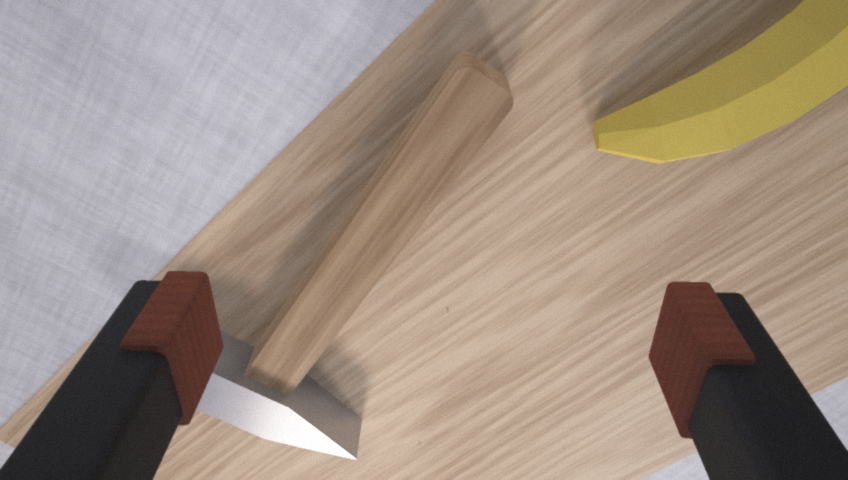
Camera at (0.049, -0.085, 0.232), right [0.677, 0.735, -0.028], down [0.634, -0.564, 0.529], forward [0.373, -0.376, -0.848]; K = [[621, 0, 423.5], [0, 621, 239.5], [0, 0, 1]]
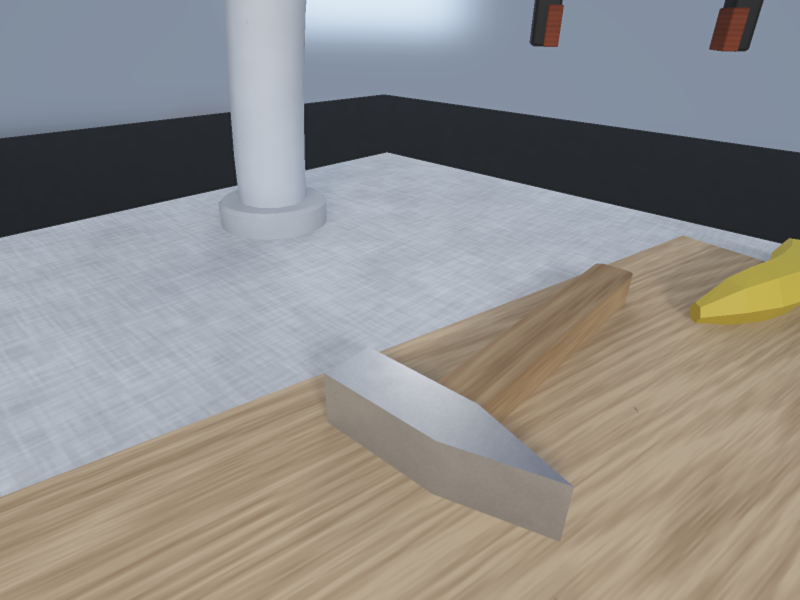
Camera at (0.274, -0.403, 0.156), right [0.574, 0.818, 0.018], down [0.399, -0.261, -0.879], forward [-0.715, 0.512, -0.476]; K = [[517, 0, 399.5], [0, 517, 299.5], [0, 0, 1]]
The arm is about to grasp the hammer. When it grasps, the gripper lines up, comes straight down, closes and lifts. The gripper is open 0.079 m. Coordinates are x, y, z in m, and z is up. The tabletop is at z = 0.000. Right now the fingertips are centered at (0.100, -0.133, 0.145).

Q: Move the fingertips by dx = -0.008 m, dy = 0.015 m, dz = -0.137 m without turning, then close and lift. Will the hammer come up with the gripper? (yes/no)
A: no
